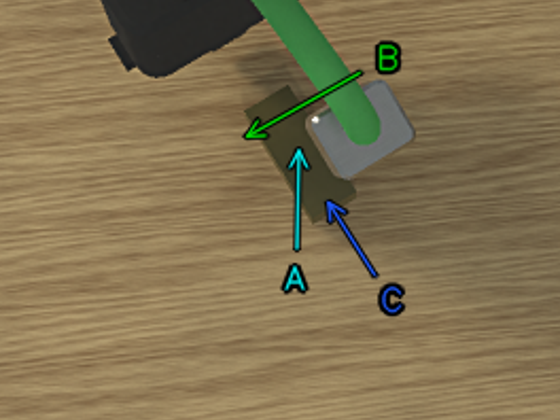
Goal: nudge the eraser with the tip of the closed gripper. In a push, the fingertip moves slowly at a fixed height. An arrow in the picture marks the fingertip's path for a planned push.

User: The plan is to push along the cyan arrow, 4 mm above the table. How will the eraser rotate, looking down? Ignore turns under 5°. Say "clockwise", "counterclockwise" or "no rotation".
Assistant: counterclockwise
